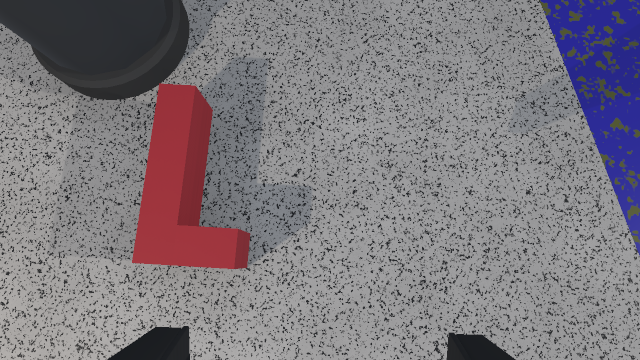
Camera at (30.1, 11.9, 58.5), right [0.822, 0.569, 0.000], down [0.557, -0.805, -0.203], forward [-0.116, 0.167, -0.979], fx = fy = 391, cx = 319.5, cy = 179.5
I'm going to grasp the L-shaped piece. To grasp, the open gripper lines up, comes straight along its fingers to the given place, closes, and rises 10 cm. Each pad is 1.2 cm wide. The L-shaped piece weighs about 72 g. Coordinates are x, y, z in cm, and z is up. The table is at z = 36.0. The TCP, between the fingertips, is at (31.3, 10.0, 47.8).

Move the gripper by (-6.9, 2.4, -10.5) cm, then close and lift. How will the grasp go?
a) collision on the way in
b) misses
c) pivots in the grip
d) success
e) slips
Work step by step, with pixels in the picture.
Open fingertips: (181, 191) and (300, 193)
Their height above the table: 1.3 cm
Way in: a finger hits the L-shaped piece at (162, 210).
Answer: a
